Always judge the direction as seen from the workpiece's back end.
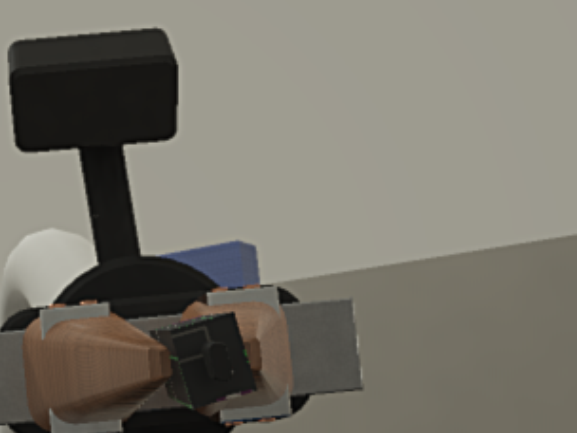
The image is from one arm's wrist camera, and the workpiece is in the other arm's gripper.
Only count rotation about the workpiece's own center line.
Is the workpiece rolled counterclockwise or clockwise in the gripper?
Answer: Clockwise
